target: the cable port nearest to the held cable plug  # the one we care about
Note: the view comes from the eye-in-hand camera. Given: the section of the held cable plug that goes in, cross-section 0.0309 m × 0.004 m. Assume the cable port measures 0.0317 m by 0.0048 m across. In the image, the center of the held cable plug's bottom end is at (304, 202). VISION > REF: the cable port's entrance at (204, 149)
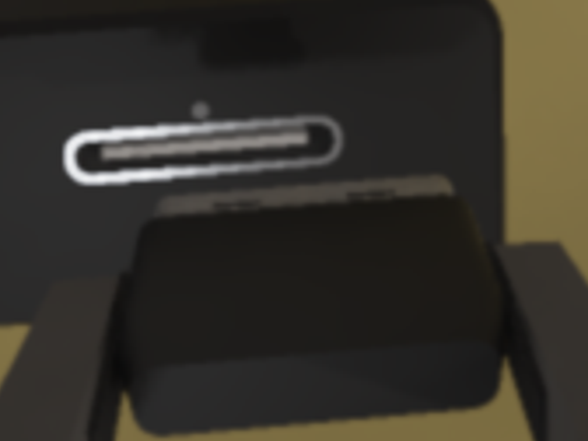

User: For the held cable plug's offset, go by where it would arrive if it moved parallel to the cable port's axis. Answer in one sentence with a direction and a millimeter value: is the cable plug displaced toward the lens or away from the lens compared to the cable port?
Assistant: It is displaced 3.4 mm toward the lens.

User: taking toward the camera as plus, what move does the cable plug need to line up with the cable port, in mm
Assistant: -3.4 mm

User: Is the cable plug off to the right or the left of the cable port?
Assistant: It's off to the right.

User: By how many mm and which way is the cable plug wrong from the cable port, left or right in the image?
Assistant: 11.3 mm right

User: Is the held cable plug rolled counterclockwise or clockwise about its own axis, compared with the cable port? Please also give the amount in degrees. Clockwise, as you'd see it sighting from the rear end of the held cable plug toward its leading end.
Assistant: 0°

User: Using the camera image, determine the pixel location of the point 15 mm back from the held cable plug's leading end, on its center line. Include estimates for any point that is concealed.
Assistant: (310, 284)

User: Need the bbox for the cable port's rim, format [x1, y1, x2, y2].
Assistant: [73, 122, 334, 175]

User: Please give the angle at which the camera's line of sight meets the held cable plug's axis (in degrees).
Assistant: 29

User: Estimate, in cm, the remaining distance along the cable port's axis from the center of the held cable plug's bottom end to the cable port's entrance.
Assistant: 1.88 cm

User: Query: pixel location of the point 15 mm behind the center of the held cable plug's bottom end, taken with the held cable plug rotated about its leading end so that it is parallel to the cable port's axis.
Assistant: (310, 284)

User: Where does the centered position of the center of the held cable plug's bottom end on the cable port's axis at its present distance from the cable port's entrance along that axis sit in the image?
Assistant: (195, 230)

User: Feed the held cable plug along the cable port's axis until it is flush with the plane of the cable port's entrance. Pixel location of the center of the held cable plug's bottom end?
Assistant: (298, 124)
